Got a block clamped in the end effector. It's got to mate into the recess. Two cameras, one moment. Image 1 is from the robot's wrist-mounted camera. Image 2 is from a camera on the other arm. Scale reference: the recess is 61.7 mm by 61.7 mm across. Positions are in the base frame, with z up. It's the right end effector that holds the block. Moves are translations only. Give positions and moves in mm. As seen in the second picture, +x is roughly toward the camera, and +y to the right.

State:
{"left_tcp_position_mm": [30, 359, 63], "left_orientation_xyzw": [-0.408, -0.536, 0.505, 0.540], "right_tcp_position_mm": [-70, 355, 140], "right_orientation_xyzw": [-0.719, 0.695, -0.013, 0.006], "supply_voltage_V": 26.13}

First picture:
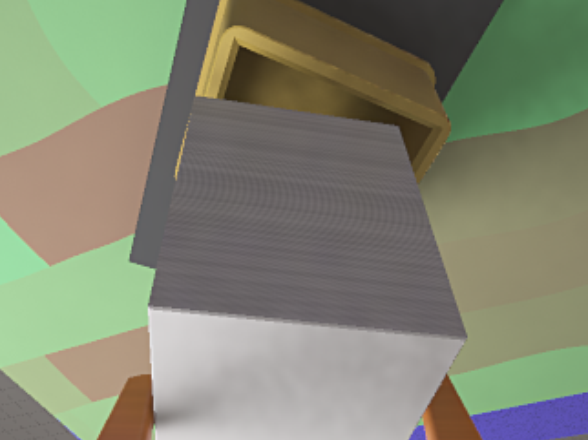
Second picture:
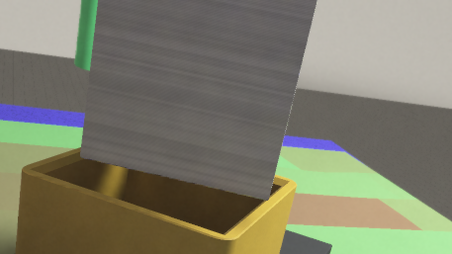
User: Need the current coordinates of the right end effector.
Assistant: [-70, 355, 140]
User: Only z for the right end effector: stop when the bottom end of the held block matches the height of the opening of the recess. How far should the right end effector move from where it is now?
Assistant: [0, 0, -8]
